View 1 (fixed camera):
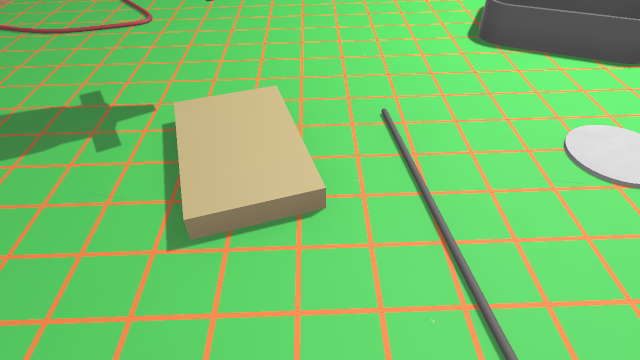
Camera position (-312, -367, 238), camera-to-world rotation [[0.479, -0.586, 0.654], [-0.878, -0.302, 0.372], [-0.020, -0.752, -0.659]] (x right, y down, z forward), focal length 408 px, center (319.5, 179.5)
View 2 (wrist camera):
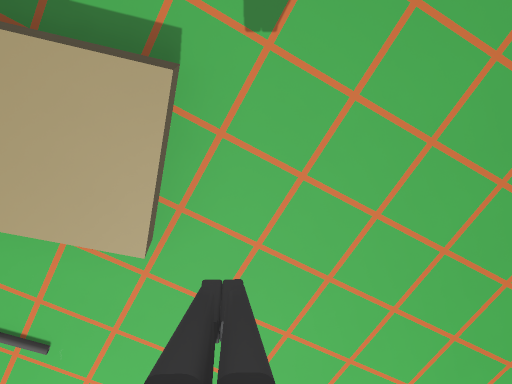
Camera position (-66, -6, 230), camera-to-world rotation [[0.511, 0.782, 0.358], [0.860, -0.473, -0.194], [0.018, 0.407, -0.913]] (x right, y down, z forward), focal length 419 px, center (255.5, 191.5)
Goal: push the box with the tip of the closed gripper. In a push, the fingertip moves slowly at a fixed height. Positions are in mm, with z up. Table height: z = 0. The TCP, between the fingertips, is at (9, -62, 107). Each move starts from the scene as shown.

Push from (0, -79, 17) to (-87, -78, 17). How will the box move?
It slides, and turns counterclockwise by about 25° (seen from above).

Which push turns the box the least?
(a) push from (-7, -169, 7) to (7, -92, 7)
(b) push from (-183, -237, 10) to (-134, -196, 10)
(b)
